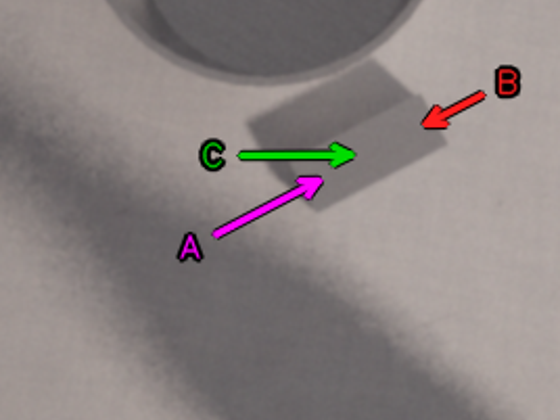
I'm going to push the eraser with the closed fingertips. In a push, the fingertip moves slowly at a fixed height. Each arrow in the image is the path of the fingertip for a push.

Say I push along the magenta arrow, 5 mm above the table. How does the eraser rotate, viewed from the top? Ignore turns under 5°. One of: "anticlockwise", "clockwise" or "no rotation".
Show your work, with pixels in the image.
The push goes from (216, 234) to (318, 180).
In the image, it goes mostly right.
The center of mass is at (369, 154).
The push's line passes through the center of mass.
Pushing right, through the center of mass, slides it with almost no turn.
Answer: no rotation
